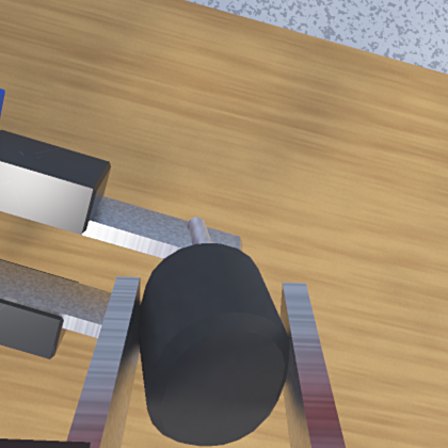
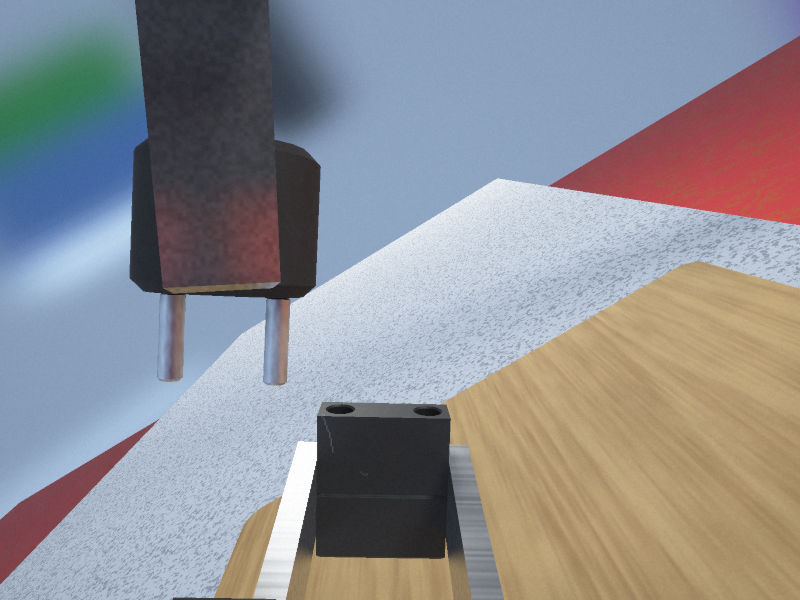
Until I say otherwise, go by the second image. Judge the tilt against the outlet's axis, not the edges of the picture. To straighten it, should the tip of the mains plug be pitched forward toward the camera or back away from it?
The tip should be pitched back away from the camera.
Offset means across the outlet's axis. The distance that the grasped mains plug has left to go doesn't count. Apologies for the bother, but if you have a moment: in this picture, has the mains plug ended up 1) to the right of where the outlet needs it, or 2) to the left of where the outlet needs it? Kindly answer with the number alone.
2
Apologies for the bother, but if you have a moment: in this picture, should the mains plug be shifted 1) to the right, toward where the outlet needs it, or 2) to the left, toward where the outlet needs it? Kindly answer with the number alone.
1
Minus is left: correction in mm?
31.8 mm
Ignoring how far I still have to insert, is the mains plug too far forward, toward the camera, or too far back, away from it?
It's too far forward.
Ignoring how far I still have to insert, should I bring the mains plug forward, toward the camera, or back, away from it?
I should bring it back.
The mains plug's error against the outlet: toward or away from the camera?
Toward
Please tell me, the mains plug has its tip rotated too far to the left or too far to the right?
Too far to the left.
